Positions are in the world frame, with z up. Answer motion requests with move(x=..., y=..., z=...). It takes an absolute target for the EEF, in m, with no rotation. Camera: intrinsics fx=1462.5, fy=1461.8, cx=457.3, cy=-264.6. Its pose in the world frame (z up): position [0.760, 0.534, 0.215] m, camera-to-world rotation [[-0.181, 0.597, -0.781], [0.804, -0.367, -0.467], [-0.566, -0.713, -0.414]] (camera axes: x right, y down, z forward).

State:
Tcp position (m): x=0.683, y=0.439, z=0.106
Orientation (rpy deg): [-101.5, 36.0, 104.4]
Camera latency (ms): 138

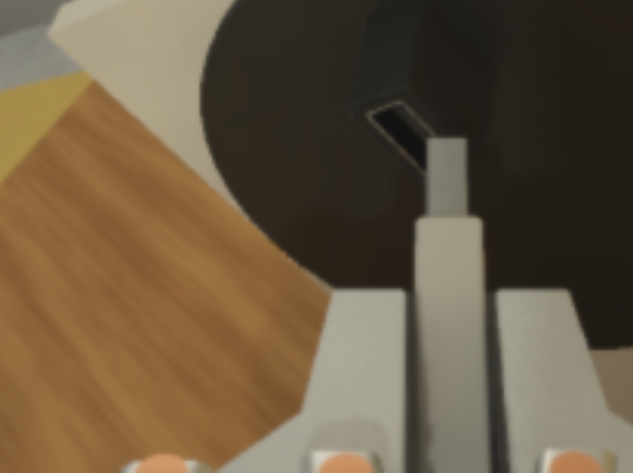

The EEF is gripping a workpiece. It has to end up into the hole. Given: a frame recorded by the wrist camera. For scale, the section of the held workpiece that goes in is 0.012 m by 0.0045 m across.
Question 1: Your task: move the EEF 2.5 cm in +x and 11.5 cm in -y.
move(x=0.708, y=0.324, z=0.106)
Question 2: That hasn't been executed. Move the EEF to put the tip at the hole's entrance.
move(x=0.675, y=0.431, z=0.104)
